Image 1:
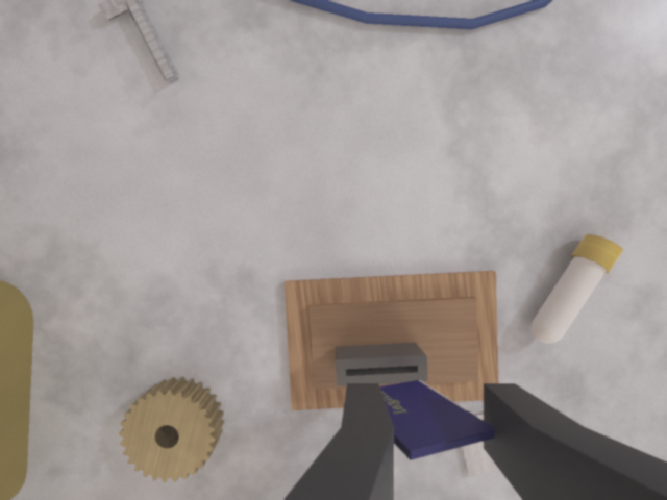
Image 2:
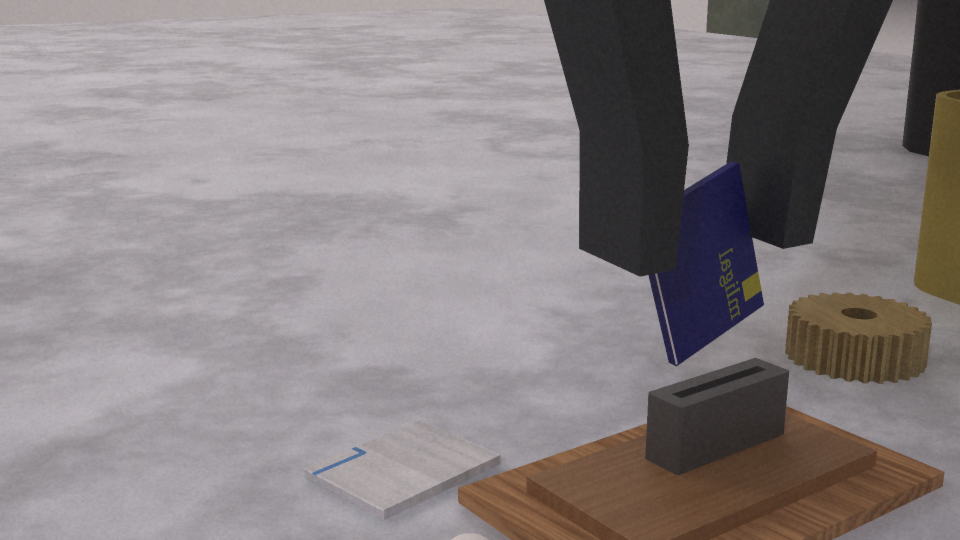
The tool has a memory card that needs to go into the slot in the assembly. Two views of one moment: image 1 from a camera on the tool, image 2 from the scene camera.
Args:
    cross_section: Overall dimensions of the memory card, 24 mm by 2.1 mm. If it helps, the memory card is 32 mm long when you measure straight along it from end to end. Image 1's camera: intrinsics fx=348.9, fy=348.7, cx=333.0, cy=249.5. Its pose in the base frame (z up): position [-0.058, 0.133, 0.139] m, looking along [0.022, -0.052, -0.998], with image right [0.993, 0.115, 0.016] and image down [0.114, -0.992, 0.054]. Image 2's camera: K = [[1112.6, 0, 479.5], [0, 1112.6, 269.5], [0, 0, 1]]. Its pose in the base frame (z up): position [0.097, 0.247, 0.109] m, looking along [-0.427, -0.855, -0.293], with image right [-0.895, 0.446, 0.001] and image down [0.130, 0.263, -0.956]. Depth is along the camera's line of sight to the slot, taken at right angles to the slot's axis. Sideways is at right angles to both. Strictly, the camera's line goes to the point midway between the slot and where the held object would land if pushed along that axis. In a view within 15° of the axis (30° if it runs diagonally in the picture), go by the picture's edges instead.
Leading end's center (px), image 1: [386, 388]
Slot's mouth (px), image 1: [381, 370]
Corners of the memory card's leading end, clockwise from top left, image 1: [350, 391], [418, 379], [418, 385], [350, 398]
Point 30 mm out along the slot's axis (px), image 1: [400, 418]
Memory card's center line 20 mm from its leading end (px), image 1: [424, 419]
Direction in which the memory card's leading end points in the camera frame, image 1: [-0.35, -0.02, 0.94]
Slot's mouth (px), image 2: [720, 381]
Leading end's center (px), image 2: [717, 334]
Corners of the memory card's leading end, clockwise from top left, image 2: [668, 363], [756, 302], [764, 305], [676, 367]
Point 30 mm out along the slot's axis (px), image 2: [730, 233]
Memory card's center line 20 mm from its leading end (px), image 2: [699, 246]
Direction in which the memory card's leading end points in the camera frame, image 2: [0.27, 0.84, 0.48]
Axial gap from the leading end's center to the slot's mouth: 9 mm
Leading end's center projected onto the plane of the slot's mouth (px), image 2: [714, 378]
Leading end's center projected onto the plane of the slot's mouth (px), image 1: [381, 376]
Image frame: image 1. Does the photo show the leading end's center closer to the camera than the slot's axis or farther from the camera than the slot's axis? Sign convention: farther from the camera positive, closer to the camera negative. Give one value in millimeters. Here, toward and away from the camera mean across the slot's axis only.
+2
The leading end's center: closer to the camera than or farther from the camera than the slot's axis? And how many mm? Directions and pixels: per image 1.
2 mm farther
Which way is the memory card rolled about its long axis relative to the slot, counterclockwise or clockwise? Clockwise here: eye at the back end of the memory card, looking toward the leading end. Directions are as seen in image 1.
Clockwise
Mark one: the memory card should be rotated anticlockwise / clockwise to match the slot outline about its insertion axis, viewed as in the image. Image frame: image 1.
anticlockwise
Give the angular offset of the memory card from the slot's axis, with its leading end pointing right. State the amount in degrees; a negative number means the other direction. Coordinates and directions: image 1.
-19
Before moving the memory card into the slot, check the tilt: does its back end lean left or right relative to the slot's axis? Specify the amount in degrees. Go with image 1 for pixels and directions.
19 deg right
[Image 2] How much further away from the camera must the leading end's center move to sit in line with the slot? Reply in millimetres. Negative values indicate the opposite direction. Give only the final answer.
-1
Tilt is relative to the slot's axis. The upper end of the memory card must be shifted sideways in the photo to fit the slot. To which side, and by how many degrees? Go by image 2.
Right, 12°
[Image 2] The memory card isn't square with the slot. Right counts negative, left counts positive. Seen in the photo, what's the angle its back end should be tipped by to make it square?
-12°
